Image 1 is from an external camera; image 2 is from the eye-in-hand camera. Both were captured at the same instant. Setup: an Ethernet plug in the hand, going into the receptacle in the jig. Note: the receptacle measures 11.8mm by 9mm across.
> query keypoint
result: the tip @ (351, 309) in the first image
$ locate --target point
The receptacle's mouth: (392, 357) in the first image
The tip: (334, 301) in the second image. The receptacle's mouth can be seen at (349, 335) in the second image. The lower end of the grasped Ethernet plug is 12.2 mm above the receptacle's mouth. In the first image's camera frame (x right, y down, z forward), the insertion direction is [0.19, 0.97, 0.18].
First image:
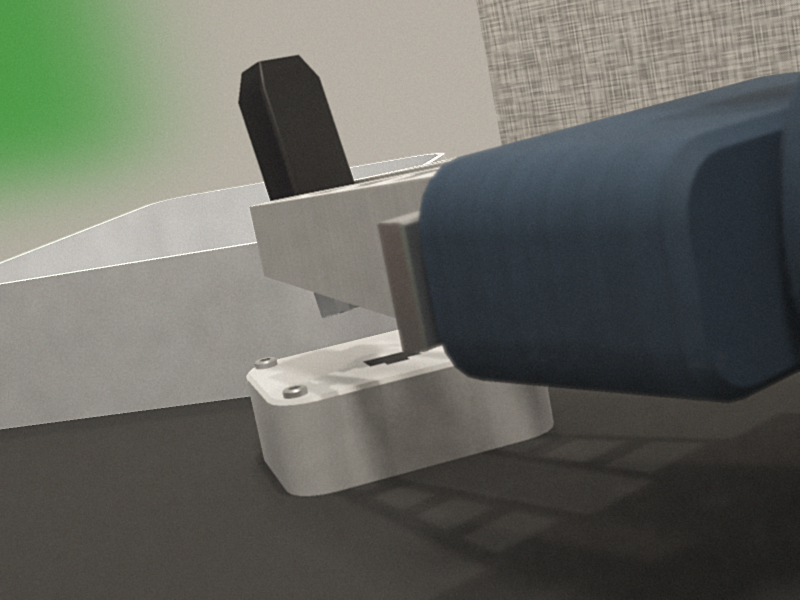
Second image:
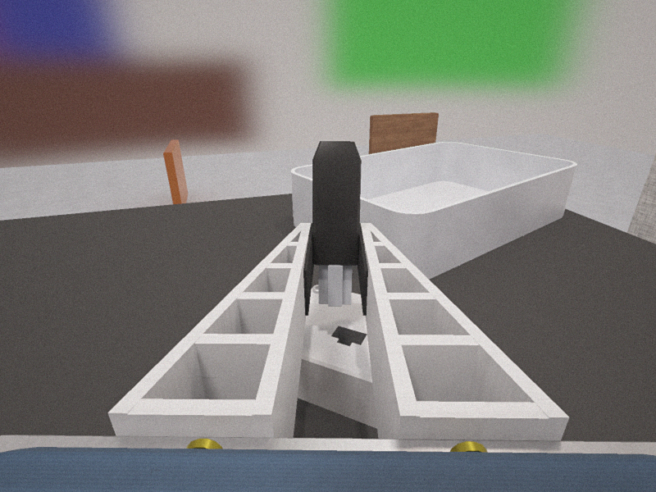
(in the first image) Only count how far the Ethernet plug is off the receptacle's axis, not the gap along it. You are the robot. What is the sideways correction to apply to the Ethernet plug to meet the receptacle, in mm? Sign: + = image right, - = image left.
+7 mm

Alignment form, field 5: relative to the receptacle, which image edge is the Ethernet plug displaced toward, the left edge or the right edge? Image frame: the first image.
Left edge

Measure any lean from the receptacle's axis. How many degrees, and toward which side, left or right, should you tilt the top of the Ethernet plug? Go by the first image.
7.0 degrees, right

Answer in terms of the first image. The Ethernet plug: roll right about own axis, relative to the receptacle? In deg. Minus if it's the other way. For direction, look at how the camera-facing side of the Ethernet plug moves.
24.4

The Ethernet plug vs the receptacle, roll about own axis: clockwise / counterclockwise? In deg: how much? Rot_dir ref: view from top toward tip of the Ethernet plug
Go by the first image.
Counterclockwise, 24.4°

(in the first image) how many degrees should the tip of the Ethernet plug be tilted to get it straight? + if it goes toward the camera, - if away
-11.0°

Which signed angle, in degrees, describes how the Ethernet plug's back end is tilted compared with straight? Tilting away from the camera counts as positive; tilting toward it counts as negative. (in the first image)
+11.0°
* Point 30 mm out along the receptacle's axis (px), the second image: (350, 263)
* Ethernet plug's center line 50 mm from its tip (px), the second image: (336, 160)
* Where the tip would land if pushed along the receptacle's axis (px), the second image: (335, 328)
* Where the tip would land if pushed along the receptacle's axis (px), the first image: (362, 363)
